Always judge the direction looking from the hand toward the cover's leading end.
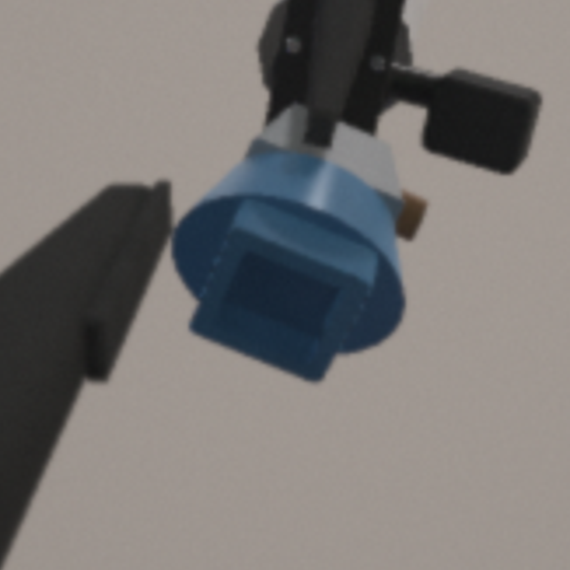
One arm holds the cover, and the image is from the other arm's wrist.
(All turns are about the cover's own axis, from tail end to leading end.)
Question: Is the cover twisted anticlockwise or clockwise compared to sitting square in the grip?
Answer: anticlockwise
